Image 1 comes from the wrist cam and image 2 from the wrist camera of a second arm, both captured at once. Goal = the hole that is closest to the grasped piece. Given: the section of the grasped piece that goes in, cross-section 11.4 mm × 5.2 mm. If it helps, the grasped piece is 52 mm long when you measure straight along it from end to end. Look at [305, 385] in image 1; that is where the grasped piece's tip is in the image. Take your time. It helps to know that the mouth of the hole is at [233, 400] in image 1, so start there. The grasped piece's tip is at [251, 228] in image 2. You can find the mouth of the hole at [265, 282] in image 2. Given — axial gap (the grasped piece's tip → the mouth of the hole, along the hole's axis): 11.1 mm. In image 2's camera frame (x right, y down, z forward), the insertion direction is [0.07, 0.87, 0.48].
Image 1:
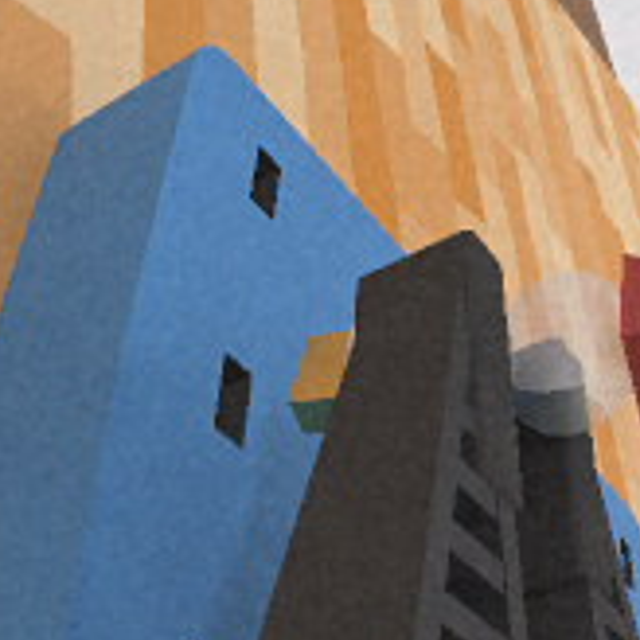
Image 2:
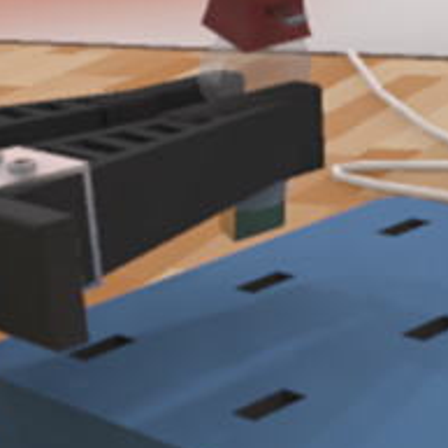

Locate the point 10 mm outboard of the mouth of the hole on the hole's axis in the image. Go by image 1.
[298, 373]

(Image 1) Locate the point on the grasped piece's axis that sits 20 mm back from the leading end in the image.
[469, 363]

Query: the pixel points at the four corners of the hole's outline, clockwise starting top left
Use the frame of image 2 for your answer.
[232, 288], [277, 271], [297, 276], [253, 294]

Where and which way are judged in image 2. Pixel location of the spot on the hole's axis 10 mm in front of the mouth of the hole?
[260, 231]

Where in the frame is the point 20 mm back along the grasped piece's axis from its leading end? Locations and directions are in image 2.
[254, 130]

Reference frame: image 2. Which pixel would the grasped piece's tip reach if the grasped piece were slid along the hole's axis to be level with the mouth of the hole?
[257, 285]

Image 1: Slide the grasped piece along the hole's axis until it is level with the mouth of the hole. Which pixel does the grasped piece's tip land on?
[232, 414]

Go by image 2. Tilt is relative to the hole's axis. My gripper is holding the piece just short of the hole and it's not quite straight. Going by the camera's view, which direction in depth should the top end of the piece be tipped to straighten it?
Away from the camera

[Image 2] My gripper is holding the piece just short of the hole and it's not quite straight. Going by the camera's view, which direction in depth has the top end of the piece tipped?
Toward the camera

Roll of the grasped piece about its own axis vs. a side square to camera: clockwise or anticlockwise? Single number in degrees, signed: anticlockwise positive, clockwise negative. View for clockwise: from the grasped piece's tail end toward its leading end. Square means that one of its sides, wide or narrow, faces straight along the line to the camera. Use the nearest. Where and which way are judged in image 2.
35

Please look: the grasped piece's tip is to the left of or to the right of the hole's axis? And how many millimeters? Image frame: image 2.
1.6 mm left

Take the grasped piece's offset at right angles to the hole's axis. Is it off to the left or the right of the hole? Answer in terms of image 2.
left

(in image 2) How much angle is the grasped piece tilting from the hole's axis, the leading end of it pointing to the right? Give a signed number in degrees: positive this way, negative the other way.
-6

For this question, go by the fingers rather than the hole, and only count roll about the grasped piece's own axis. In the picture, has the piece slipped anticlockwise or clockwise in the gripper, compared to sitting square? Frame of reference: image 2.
clockwise

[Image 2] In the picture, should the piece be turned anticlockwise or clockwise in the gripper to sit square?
anticlockwise

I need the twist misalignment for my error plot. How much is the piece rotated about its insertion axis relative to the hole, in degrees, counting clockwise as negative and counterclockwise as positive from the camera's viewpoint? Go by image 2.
-10°

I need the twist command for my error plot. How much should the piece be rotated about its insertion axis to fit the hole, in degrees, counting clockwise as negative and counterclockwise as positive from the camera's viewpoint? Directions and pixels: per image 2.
10°

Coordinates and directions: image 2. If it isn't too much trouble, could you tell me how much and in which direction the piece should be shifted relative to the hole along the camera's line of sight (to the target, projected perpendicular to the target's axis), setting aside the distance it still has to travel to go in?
1.5 mm away from the camera
